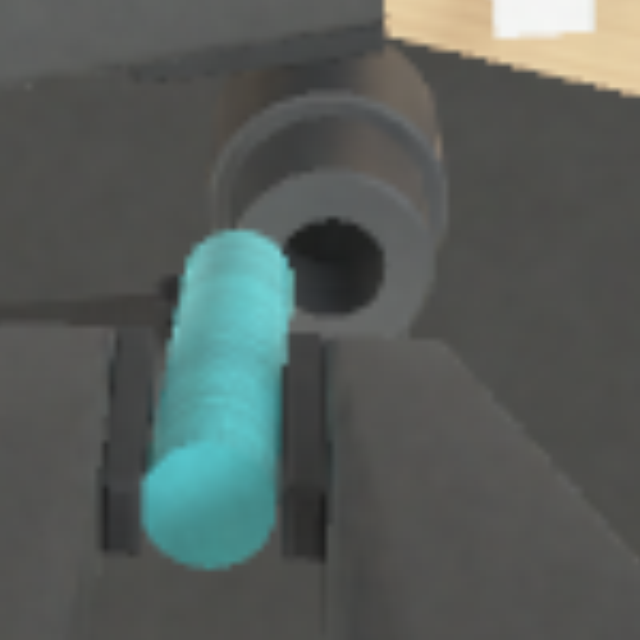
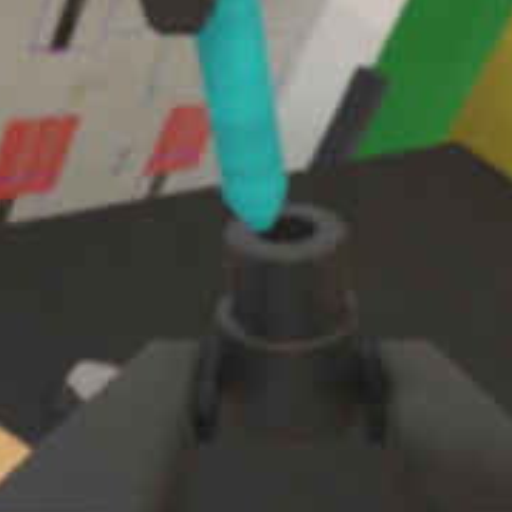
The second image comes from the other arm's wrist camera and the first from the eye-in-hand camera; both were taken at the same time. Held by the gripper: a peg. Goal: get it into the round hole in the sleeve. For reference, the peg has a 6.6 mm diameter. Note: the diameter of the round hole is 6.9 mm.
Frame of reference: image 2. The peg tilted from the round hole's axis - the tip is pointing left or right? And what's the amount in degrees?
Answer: 6 degrees right

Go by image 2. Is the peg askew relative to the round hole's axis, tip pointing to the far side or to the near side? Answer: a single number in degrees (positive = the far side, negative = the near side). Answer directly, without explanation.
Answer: 1

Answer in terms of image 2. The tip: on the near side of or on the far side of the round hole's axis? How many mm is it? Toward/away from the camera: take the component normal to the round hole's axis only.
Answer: 5.5 mm to the near side

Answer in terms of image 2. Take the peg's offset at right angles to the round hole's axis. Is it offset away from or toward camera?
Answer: Toward
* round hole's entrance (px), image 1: (331, 268)
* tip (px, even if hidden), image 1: (240, 262)
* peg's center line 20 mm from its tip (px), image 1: (225, 372)
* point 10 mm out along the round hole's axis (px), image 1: (335, 336)
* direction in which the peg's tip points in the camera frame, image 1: [0.03, -0.37, 0.93]
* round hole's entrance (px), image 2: (285, 229)
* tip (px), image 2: (261, 224)
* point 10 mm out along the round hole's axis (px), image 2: (283, 142)
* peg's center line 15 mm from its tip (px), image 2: (237, 85)
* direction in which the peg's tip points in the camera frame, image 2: [0.13, 0.83, 0.54]
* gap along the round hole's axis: 3.4 mm
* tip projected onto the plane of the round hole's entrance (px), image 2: (262, 253)
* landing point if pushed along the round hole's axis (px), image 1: (240, 240)
